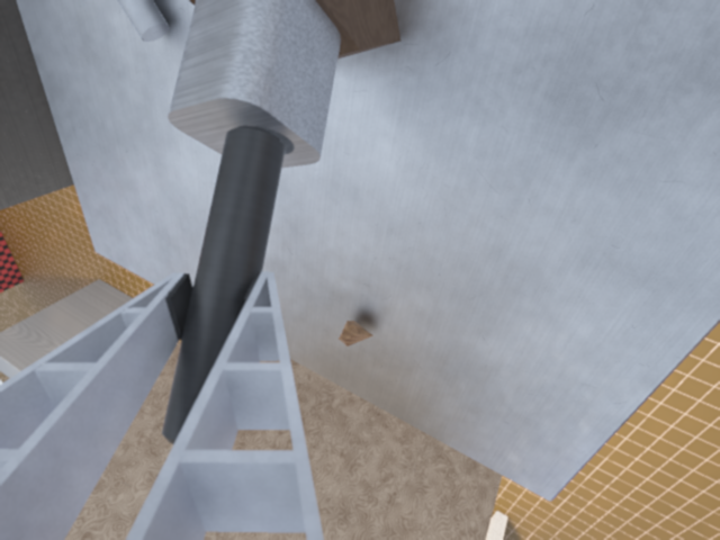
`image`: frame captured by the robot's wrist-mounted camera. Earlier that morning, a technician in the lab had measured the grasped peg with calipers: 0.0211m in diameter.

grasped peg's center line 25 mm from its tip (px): (243, 203)
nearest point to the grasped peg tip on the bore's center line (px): (264, 149)
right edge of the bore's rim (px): (294, 149)

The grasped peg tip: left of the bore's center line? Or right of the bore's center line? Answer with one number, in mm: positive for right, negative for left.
-3.2

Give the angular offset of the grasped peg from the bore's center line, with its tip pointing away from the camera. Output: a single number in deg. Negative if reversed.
0

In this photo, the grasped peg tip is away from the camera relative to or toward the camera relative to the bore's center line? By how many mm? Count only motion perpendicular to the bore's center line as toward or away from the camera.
toward, 7.7 mm

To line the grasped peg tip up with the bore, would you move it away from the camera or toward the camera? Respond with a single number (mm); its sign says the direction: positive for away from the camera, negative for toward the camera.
7.7
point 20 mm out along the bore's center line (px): (256, 190)
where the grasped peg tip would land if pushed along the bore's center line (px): (258, 130)

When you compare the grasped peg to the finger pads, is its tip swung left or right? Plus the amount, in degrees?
right, 8°
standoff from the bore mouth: 3.1 mm
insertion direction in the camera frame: [0.14, -0.98, 0.17]
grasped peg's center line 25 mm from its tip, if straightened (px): (243, 203)
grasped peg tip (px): (257, 138)
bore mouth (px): (265, 141)
